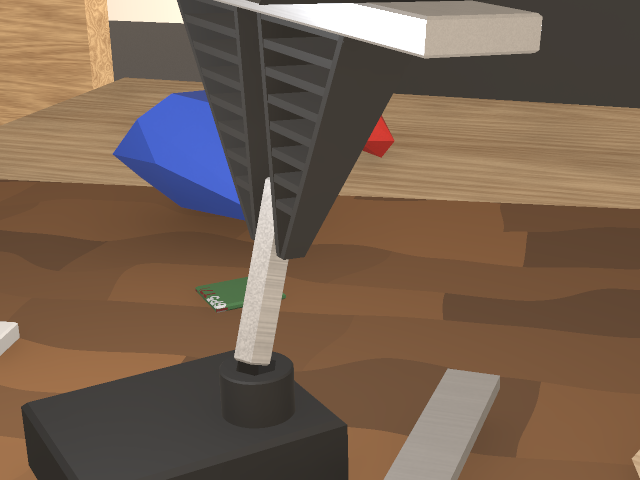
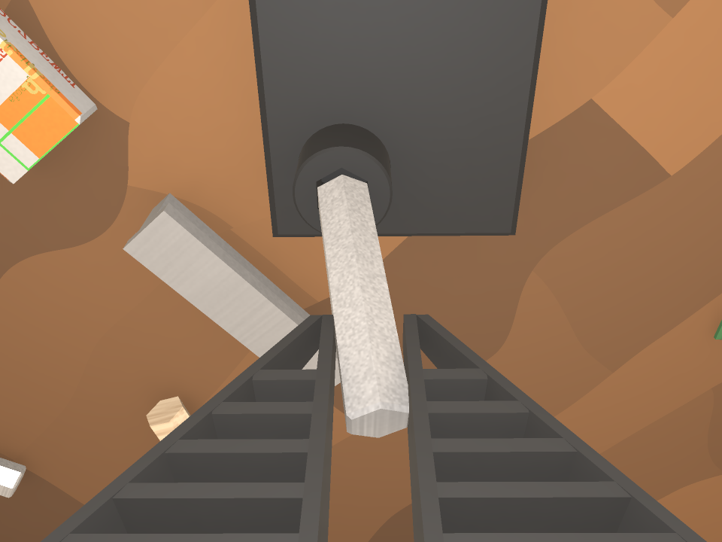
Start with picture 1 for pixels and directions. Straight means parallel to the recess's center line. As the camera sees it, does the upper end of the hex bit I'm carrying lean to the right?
Yes

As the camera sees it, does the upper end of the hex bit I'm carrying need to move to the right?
No

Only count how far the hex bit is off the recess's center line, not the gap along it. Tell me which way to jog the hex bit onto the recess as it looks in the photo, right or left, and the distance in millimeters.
Right, 0.8 millimeters

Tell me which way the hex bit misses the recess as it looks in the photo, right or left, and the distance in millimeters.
Left, 0.8 millimeters

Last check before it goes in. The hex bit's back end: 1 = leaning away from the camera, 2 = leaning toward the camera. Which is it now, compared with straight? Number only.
1

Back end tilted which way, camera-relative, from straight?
Away from the camera.
